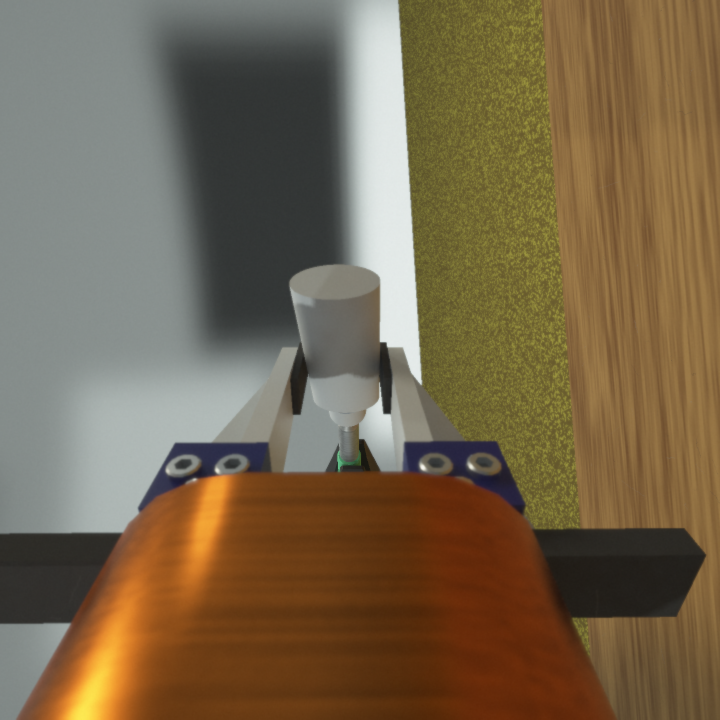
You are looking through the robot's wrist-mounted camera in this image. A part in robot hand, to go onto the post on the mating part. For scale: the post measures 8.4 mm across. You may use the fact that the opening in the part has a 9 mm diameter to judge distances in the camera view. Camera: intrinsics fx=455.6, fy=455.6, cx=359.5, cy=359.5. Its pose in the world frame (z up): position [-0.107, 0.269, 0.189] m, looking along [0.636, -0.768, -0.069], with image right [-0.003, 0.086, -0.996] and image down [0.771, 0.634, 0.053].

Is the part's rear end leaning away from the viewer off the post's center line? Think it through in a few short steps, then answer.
If it were straight, the part would be seen about 33° from end-on
It's seen about 30° from end-on
Its rear end leans 33 - 30 = 3° toward the viewer, so its leading end points away from the viewer
Final answer: no

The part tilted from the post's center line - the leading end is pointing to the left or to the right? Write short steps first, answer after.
Leading end at (347, 410)
50 mm back along its center line: (337, 312)
If it were straight, that would be at (345, 305)
The difference has a component of 7.4 px to the left
At about 3.87 px/mm, that's 7.4 / 3.87 = 1.9 mm
Its rear end leans asin(1.9 / 50) = 2° that way, so its leading end points to the right
Final answer: right

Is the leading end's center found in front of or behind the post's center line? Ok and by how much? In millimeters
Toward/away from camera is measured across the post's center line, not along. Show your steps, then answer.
Leading end at (347, 410), post at (348, 420)
Gap along the axis ≈ 20.5 mm
Pushed straight on, it lands at (348, 440)
Its miss has a component of 20.1 px toward the viewer
Scale that way ≈ 2.26 px/mm
Offset = 20.1 / 2.26 = 8.9 mm
Final answer: 8.9 mm in front

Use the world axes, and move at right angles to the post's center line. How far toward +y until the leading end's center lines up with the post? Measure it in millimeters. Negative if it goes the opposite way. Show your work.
Move to the right ≈ 0.1 mm, along [0.00, 0.05, -1.00]
Move away from the viewer ≈ 8.9 mm, along [-0.19, -0.98, -0.05]
y: 0.1 × 0.05 + 8.9 × -0.98 = -8.7 mm
Final answer: -8.7

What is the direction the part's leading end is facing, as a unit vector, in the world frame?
[0.97, -0.24, -0.05]

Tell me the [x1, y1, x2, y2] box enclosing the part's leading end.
[329, 395, 366, 427]

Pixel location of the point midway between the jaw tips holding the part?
(343, 358)

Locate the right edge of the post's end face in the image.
(355, 420)

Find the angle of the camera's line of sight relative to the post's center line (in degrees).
32

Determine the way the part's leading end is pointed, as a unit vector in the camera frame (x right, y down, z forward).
[0.03, 0.60, 0.80]

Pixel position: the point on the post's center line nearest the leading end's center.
(347, 389)
